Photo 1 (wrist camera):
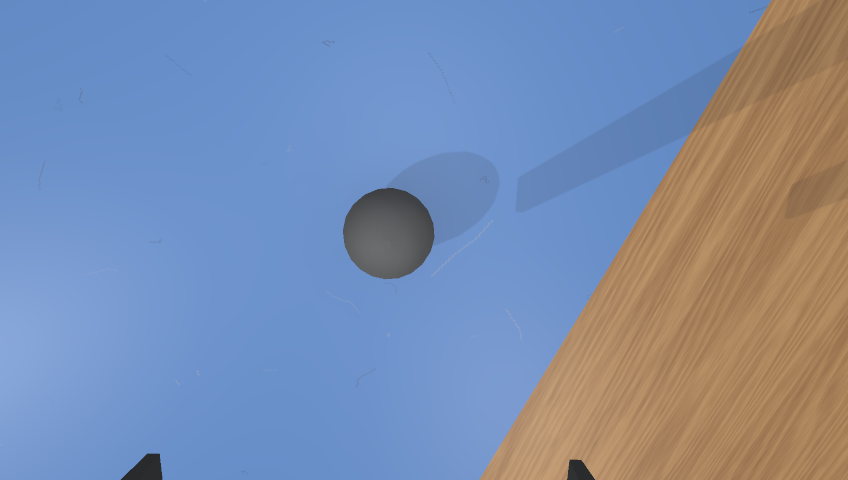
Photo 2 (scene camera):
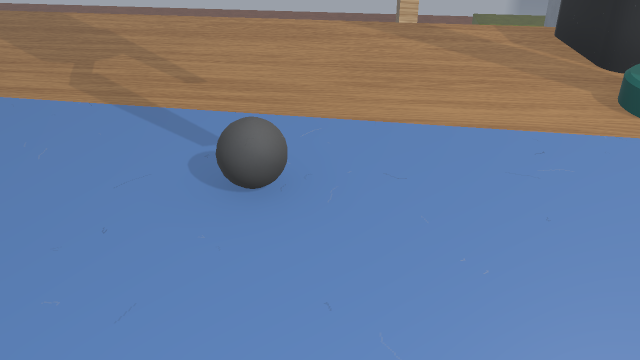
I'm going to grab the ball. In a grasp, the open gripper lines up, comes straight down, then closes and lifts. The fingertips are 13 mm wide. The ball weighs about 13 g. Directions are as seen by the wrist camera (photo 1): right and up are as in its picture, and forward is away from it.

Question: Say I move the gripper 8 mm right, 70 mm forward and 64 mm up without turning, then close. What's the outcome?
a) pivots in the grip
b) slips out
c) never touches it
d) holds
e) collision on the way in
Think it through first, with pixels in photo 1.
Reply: Open fingertips: (277, 225) and (537, 231)
Their height above the table: 13 mm
Way in: clear.
The fingers overlap it by 21 mm from their tips.
Width at the pads: 34 mm
Once gripped, the pads press on it head-on.
Weight: about 13 g
Center of mass: (388, 233), 1 mm horizontally from the middle of where it's gripped
The pads can hold that.
Answer: d

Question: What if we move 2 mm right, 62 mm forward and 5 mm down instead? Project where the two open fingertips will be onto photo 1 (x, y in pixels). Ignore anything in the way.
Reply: (253, 412) and (525, 416)

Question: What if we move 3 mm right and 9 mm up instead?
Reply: (174, 440) and (578, 446)

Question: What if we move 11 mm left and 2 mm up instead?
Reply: (119, 466) and (524, 472)
